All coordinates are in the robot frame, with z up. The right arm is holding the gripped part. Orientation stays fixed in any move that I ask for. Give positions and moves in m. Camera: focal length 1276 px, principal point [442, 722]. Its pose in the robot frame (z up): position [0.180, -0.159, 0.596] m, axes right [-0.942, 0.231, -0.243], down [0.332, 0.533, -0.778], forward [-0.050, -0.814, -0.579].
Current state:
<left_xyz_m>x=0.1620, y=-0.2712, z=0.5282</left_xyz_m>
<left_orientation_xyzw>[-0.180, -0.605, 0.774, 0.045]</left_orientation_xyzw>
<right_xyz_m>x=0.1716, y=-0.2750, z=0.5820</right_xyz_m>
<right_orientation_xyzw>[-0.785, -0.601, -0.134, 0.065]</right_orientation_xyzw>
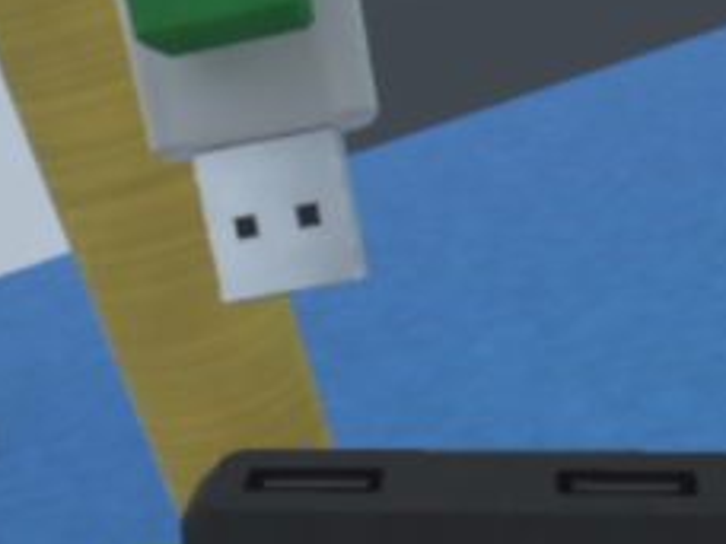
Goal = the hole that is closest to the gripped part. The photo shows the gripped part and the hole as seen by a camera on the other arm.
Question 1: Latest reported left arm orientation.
[-0.180, -0.605, 0.774, 0.045]
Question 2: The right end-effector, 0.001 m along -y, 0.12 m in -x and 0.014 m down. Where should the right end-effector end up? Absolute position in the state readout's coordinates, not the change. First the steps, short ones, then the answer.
Now at x=0.1716, y=-0.2750, z=0.5820
Move by x=-0.1200, y=-0.0010, z=-0.0140
x: 0.1716 - 0.1200 = 0.0516
y: -0.2750 - 0.0010 = -0.2760
z: 0.5820 - 0.0140 = 0.5680
=> x=0.0516, y=-0.2760, z=0.5680
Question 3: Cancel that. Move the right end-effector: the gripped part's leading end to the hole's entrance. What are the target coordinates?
x=0.1754, y=-0.2739, z=0.5658
